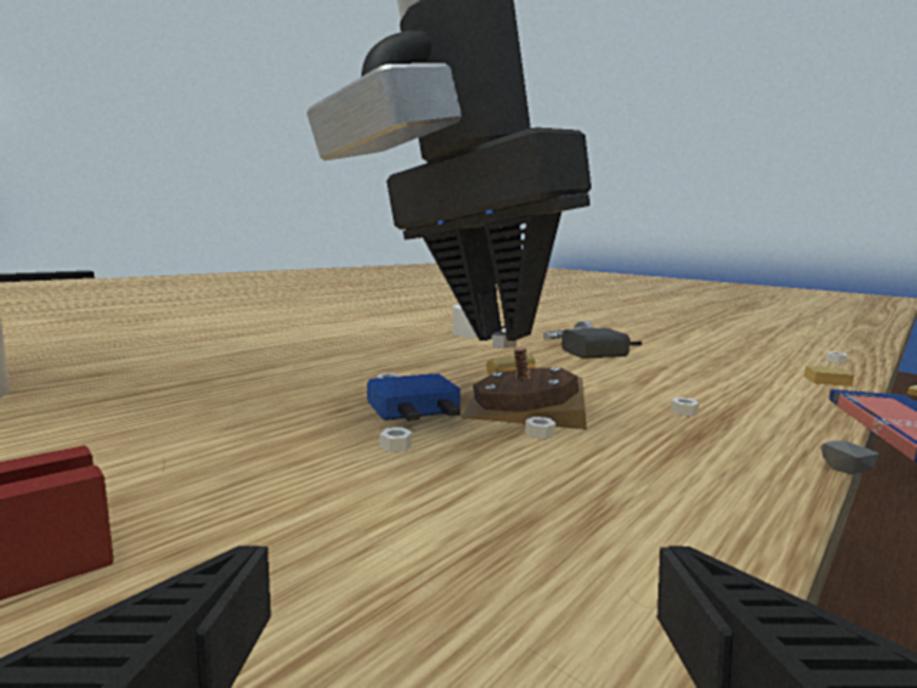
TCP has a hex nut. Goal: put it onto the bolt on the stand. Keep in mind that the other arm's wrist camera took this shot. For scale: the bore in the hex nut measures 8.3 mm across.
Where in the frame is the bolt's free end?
(519, 348)
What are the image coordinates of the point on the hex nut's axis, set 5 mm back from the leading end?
(505, 337)
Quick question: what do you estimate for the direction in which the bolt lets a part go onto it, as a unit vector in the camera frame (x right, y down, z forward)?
[0.14, 0.98, 0.18]
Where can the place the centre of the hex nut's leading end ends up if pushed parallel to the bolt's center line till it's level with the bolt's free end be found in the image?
(506, 356)
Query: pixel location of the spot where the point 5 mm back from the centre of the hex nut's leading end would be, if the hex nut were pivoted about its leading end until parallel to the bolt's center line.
(504, 337)
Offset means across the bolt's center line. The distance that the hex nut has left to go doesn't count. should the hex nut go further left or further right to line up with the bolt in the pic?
further right
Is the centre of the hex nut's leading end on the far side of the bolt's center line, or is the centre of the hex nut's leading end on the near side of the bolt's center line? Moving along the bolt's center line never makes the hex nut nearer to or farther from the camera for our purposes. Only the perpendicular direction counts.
Near side
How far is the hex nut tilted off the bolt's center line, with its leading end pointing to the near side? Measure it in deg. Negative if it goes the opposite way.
-1
